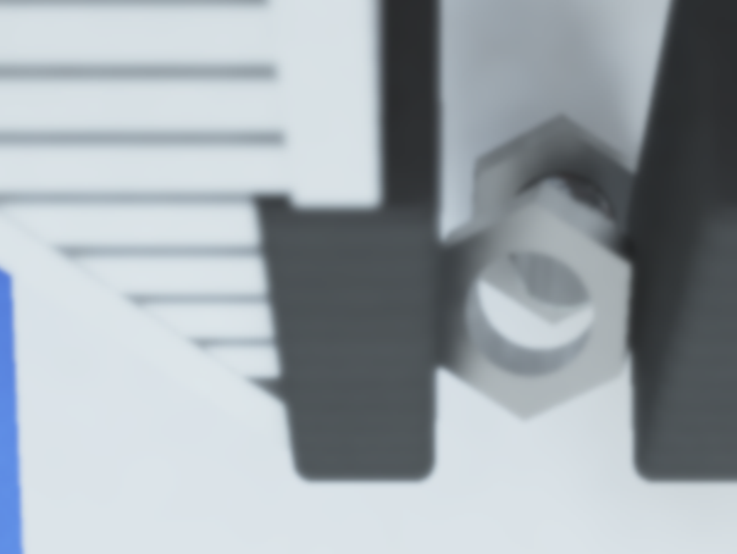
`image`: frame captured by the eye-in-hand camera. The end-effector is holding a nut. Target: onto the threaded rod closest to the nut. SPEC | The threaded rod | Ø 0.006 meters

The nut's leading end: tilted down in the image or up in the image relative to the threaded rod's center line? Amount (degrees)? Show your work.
Leading end at [540, 288]
10 mm back along its center line: [517, 342]
If it were straight, that would be at [551, 341]
The difference has a component of 2.3 px down in the image
At about 20.63 px/mm, that's 2.3 / 20.63 = 0.1 mm
Its tail end leans asin(0.1 / 10) = 1° that way, so its leading end points up in the image
=> up, 1°

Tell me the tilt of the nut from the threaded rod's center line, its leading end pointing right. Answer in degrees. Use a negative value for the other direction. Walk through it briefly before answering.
Leading end at [540, 288]
10 mm back along its center line: [517, 342]
If it were straight, that would be at [551, 341]
The difference has a component of 33.7 px left
At about 21.09 px/mm, that's 33.7 / 21.09 = 1.6 mm
Its tail end leans asin(1.6 / 10) = 9° that way, so its leading end points right
=> +9

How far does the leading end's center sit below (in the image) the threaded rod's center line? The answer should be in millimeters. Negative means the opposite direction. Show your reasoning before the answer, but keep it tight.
Leading end at [540, 288], threaded rod at [567, 257]
Gap along the axis ≈ 4.2 mm
Pushed straight on, it lands at [536, 269]
Its miss has a component of 11.7 px down in the image
Scale that way ≈ 18.64 px/mm
Offset = 11.7 / 18.64 = 0.6 mm
=> +0.6

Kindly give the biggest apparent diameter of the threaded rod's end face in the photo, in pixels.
110 px

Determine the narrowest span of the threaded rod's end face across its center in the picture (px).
106 px

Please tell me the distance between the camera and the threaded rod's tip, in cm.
11.6 cm

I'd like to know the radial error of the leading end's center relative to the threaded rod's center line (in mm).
1.7 mm
